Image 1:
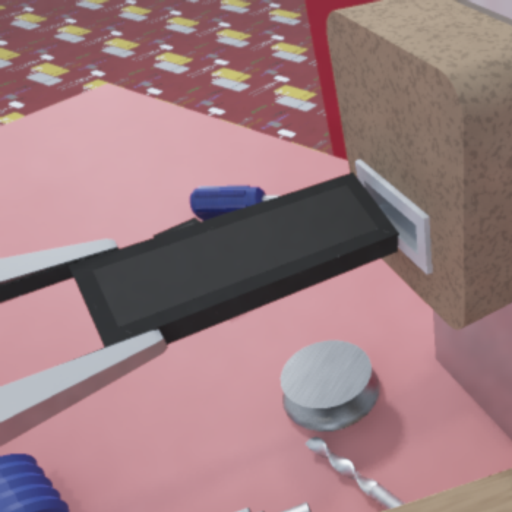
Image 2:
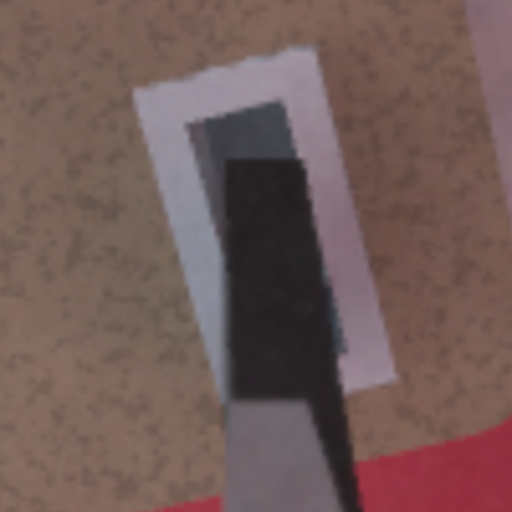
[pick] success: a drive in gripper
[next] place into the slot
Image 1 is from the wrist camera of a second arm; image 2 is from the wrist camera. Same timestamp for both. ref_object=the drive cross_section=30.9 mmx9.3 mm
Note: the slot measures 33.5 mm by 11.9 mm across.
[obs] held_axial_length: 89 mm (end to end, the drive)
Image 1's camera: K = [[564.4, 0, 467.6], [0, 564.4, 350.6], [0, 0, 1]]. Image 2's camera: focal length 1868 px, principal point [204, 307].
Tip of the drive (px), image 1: [375, 211]
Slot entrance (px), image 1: [390, 216]
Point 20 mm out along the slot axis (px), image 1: [338, 237]
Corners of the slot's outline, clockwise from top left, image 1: [364, 180], [415, 225], [418, 255], [368, 209]
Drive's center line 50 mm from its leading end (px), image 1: [231, 264]
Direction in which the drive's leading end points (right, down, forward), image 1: [0.82, -0.42, 0.39]
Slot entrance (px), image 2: [268, 241]
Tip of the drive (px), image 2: [262, 281]
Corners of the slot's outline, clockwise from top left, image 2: [185, 123], [283, 98], [348, 353], [255, 376]
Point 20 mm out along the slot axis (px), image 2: [273, 299]
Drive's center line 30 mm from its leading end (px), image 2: [271, 384]
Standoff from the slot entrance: 3.8 mm
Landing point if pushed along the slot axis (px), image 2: [261, 270]
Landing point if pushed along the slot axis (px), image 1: [384, 207]

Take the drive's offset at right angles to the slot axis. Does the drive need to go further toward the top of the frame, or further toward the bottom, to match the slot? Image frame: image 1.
Further toward the bottom

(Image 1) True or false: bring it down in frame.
True

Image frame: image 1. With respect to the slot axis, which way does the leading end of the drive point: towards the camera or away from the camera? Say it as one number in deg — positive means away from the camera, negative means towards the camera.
-1

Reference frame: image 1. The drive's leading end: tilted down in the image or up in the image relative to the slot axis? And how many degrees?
Down, 1°

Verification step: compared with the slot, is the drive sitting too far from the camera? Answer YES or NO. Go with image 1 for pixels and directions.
YES

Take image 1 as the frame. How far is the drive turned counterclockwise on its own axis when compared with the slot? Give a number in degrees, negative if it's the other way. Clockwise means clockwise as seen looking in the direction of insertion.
-15

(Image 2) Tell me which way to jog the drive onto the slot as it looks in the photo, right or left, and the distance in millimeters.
Right, 1.1 millimeters

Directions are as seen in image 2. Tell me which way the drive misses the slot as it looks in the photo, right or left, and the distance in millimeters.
Left, 1.1 millimeters
